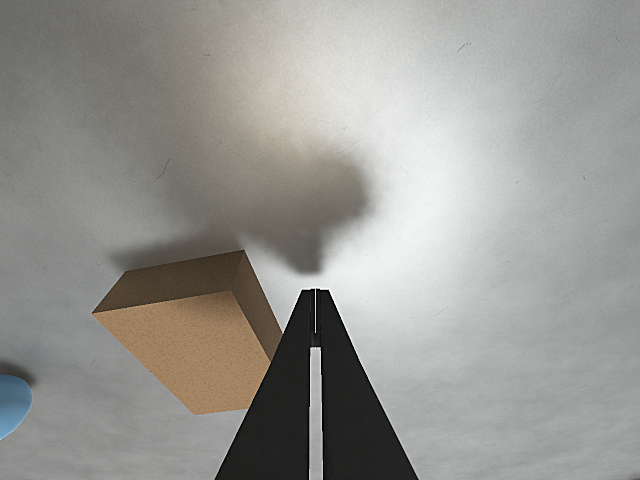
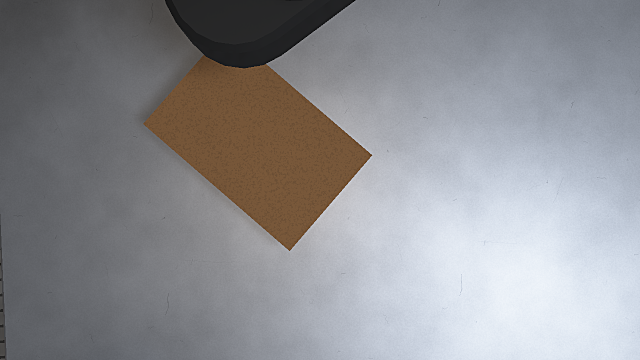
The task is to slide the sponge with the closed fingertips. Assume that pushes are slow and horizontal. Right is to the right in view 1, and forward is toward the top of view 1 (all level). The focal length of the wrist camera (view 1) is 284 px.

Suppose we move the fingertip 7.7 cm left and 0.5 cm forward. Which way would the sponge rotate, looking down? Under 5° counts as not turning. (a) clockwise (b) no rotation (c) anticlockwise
c

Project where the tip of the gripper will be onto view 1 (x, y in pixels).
[170, 290]

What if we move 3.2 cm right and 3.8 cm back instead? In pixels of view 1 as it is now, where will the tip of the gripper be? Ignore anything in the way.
[367, 338]

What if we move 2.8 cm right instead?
[366, 295]

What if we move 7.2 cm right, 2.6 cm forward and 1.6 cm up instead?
[474, 279]

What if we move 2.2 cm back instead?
[315, 322]
